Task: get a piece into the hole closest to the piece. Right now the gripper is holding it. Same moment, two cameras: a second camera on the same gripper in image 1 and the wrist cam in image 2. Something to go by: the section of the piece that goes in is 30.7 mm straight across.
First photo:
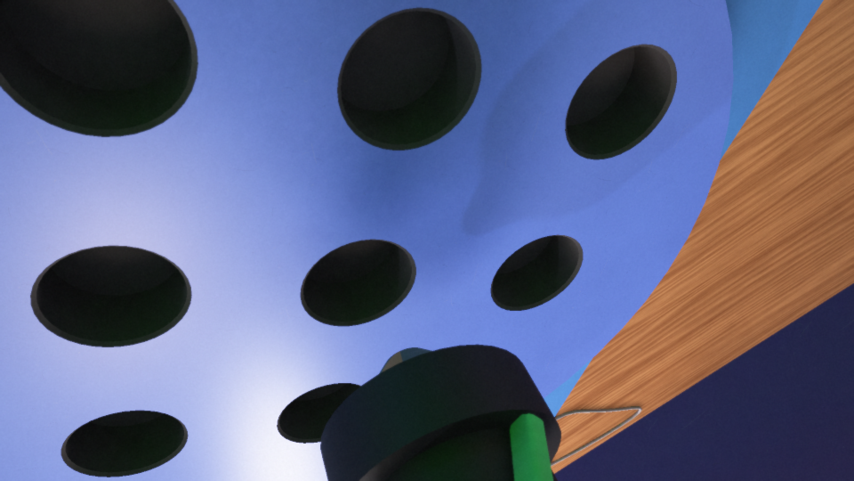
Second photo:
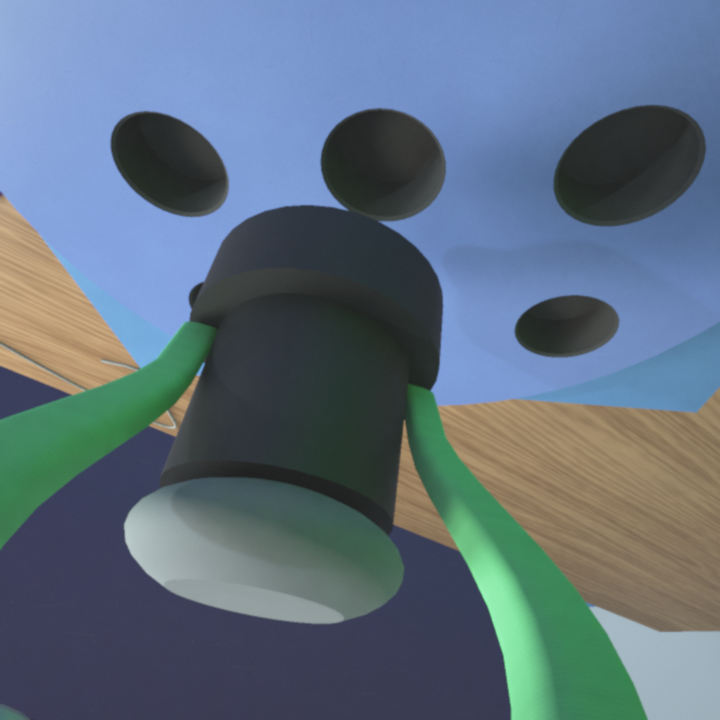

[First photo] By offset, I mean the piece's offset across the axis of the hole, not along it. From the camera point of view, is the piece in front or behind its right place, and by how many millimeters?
Behind, 11.9 mm
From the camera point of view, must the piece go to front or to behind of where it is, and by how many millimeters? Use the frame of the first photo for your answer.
To front, 11.9 mm
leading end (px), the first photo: (406,362)
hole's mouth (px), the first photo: (360,285)
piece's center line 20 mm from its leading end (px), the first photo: (432,427)
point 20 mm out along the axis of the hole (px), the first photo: (380,339)
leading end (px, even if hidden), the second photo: (339,250)
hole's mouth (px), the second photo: (382,170)
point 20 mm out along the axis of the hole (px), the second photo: (372,219)
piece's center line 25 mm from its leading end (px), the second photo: (321,325)
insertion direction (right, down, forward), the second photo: [0.14, -0.81, 0.57]
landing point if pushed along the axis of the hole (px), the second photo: (352,198)
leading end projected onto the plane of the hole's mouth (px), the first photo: (382,305)
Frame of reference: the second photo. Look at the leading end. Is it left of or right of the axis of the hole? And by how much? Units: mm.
6.4 mm left
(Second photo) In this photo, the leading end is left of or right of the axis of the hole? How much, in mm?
6.4 mm left
